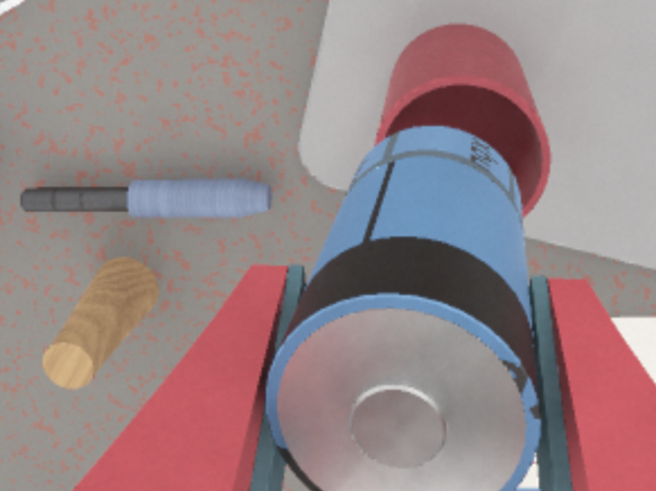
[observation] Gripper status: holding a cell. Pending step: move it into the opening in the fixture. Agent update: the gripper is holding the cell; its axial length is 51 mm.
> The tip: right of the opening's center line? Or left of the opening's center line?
Left
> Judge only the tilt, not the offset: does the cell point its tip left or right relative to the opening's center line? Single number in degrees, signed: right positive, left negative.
+3
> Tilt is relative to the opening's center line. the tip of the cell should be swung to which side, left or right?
left
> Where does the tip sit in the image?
(434,206)
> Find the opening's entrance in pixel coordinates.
(461,161)
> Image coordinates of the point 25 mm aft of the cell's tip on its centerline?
(420,288)
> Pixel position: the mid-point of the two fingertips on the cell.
(415,291)
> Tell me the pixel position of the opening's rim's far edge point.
(461,235)
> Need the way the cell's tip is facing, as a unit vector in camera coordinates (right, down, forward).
[0.16, -0.28, 0.95]
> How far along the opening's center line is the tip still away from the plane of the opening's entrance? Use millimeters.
20 mm
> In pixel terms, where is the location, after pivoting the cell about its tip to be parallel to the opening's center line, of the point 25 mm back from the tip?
(431,289)
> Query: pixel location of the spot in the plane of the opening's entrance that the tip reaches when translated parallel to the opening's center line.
(435,160)
